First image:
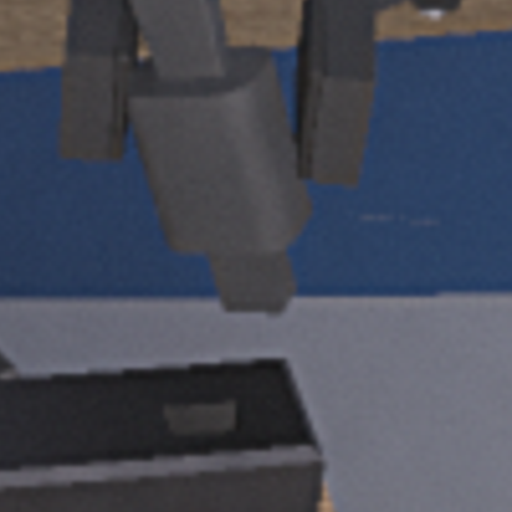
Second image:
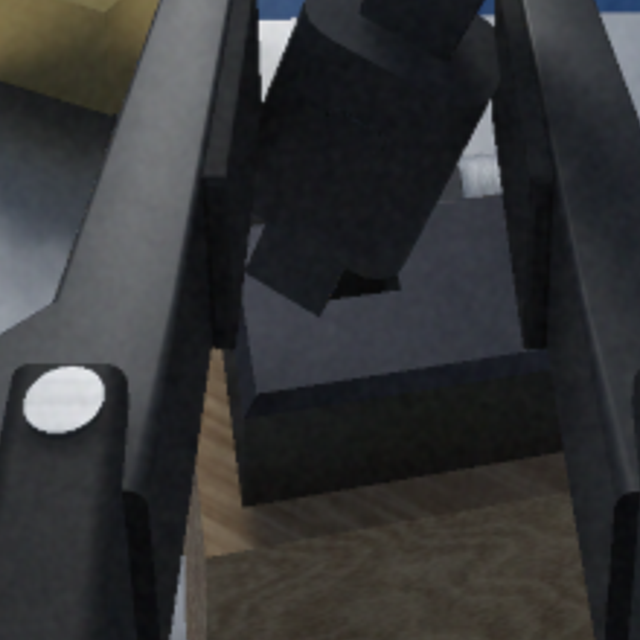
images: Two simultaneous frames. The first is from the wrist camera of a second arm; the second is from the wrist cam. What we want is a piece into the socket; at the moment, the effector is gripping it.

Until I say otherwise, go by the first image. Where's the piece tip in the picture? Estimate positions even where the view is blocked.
(260, 302)

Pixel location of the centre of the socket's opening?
(203, 418)

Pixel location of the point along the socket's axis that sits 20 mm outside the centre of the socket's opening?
(207, 296)

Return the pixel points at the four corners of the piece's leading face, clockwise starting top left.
(240, 290), (295, 291), (282, 314), (225, 312)

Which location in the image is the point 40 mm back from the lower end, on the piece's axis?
(188, 46)

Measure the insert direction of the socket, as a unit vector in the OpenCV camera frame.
[-0.01, 0.90, 0.44]

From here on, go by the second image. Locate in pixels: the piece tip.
(291, 277)

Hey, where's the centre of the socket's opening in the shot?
(354, 272)

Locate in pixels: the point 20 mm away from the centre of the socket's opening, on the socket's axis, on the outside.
(363, 151)

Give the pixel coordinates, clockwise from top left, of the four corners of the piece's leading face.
(266, 238), (336, 280), (317, 316), (246, 273)

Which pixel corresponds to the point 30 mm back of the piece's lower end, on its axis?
(385, 76)

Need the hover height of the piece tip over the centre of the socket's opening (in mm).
12.6 mm

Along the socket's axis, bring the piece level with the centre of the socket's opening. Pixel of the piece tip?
(288, 352)

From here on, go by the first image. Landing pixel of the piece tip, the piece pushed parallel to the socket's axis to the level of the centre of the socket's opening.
(256, 376)

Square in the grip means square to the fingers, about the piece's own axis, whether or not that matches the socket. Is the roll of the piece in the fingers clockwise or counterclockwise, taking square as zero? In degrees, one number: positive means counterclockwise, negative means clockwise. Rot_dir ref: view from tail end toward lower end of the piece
-21.5

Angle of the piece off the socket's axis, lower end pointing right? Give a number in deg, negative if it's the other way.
15.6

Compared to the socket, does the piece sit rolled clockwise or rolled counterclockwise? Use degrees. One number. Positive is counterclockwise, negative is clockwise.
-33.7

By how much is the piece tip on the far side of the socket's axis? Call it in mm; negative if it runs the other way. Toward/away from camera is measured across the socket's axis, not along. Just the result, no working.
10.6

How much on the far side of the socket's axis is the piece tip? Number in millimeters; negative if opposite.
10.6

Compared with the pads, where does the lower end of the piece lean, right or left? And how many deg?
Right, 19.4 deg

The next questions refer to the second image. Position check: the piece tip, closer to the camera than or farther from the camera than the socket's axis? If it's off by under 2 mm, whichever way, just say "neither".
Closer

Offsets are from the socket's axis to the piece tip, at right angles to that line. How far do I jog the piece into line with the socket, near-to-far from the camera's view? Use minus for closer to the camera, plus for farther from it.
+10.8 mm
